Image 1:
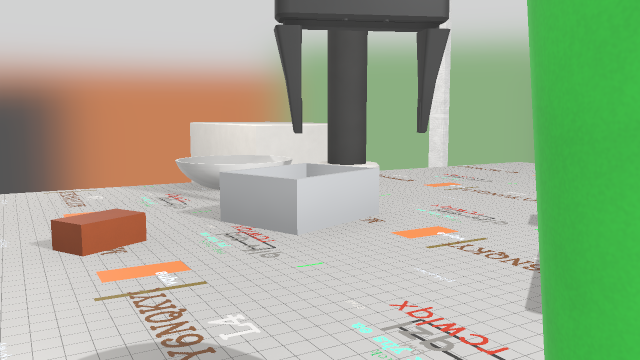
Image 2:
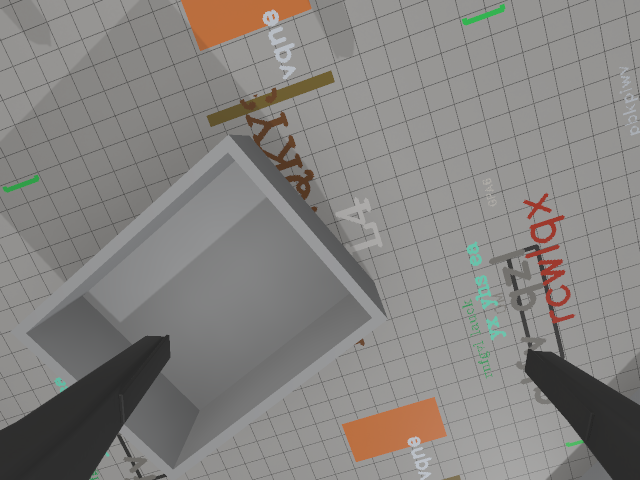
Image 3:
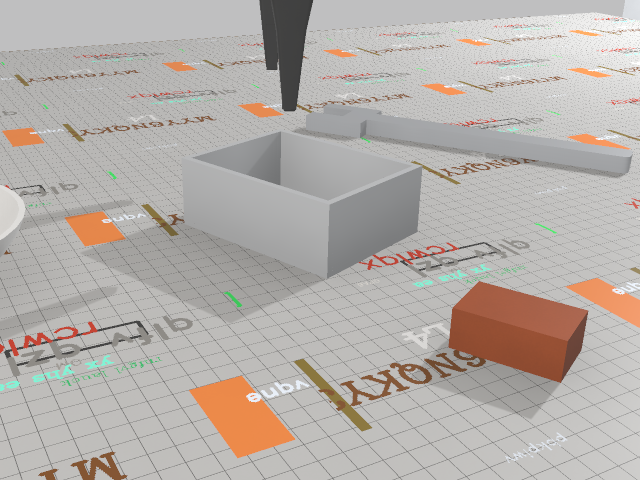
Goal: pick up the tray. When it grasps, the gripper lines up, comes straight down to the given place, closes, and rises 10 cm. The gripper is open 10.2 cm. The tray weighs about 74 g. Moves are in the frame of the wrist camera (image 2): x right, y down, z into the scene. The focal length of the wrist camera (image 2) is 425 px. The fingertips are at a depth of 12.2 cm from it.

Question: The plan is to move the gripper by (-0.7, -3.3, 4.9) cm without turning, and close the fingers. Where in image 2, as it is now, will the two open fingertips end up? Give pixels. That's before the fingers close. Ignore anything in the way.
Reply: (196, 233) and (449, 244)

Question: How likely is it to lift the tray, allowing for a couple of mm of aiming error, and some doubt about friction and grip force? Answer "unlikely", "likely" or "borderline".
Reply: likely
